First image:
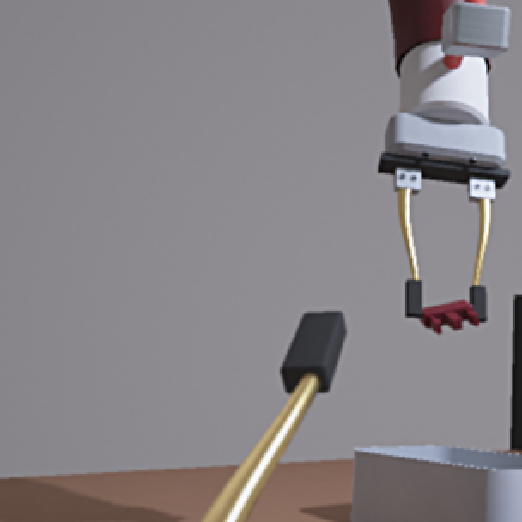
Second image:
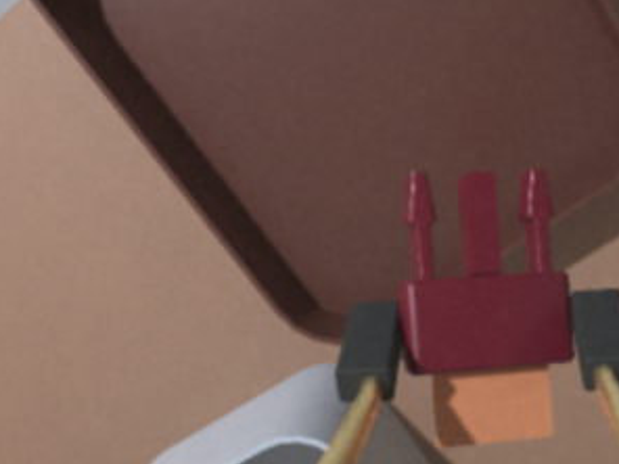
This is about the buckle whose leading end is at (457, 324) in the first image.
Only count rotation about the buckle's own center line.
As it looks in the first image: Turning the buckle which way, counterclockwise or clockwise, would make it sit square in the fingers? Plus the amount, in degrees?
16° clockwise

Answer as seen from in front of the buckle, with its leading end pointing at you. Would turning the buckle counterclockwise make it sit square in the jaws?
no

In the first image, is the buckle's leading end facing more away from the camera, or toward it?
toward
